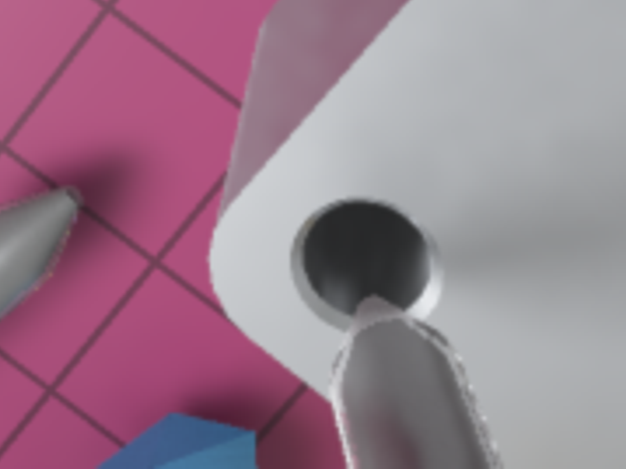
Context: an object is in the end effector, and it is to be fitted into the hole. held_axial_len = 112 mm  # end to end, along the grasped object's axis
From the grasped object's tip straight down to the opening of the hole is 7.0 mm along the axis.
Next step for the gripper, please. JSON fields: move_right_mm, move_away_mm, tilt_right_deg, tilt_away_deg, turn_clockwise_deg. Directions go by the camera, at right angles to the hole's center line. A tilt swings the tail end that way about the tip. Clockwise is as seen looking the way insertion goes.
{"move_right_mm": -1.0, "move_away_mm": -0.8, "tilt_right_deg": -12, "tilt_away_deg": 4, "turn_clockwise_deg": 0}
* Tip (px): [373, 310]
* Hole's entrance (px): [366, 267]
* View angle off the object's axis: 34 degrees
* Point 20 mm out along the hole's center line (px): [361, 380]
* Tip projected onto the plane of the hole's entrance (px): [374, 274]
